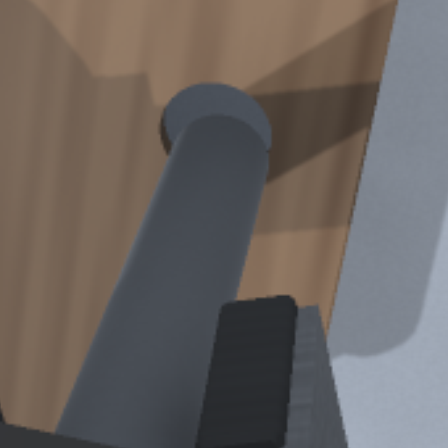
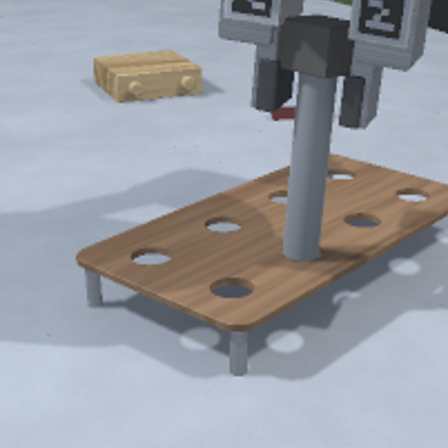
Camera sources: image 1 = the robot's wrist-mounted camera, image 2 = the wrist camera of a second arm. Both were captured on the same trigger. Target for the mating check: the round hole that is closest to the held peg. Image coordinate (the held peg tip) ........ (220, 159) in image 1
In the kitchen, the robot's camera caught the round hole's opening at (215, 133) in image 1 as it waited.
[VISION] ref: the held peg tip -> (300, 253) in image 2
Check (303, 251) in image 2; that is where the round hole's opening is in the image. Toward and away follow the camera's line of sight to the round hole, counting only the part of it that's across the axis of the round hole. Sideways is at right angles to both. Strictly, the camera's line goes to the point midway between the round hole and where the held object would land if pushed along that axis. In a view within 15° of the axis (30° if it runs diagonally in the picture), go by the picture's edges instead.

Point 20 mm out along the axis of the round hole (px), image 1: (176, 229)
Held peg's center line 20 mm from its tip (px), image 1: (190, 251)
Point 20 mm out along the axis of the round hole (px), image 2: (305, 193)
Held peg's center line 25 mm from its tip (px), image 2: (307, 179)
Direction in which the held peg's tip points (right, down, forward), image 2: [-0.11, 0.91, 0.41]
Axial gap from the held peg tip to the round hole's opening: 0.5 mm
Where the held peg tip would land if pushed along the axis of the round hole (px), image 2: (300, 254)
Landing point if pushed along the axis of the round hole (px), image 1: (221, 157)
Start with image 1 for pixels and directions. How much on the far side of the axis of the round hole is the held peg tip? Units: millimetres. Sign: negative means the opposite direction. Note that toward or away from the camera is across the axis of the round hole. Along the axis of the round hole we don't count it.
2.7
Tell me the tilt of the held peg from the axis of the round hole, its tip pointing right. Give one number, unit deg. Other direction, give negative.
-1
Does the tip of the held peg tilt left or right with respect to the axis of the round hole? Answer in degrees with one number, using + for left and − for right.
1
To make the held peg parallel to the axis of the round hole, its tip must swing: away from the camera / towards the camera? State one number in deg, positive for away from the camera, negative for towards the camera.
-4
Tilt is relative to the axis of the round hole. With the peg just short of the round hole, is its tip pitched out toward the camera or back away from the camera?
Back away from the camera
